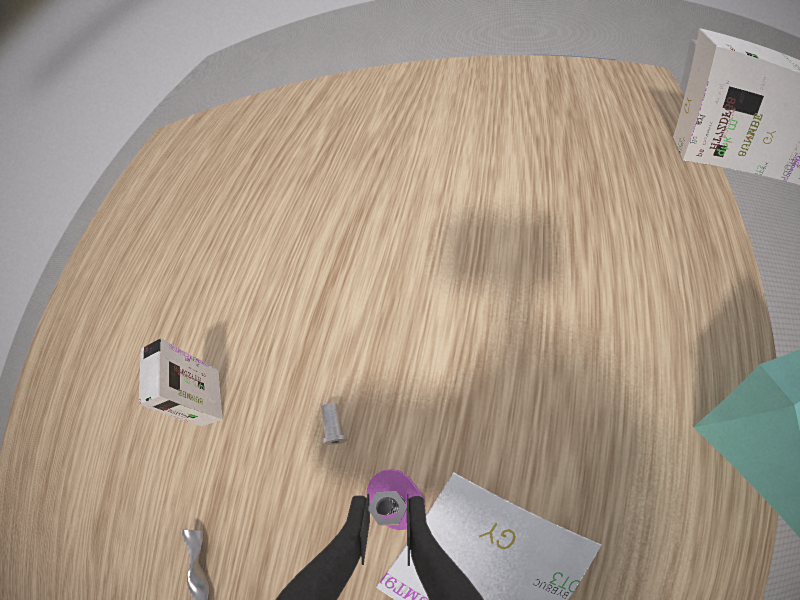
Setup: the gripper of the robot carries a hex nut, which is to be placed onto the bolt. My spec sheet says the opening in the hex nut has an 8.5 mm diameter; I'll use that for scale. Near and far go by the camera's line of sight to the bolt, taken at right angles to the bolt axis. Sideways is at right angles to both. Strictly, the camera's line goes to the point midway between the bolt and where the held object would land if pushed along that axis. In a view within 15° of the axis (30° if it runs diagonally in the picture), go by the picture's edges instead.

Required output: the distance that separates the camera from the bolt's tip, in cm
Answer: 15.2 cm
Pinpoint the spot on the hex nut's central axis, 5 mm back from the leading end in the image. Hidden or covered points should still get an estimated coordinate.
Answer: (387, 508)
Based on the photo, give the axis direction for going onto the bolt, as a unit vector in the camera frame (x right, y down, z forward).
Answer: [0.25, 0.47, 0.85]
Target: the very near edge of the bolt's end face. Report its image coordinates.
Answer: (392, 504)
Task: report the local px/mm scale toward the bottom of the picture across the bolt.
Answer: 2.4
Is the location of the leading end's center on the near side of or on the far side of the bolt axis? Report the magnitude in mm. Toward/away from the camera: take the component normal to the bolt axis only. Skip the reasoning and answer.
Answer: near side, 2 mm
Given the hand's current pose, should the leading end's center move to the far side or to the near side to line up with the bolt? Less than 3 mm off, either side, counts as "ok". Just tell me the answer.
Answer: ok
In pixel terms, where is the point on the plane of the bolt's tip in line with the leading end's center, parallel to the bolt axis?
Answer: (389, 509)
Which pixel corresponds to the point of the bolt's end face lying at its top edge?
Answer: (381, 497)
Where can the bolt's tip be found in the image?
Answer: (383, 506)
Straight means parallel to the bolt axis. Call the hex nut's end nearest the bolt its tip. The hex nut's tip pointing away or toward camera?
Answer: away
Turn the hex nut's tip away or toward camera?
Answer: toward
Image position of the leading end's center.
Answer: (388, 509)
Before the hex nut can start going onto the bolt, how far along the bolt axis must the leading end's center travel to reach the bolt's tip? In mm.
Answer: 2 mm
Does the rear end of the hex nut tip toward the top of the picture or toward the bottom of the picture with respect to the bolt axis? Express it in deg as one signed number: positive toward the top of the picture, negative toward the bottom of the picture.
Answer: 6
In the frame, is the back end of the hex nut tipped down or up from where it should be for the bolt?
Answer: up
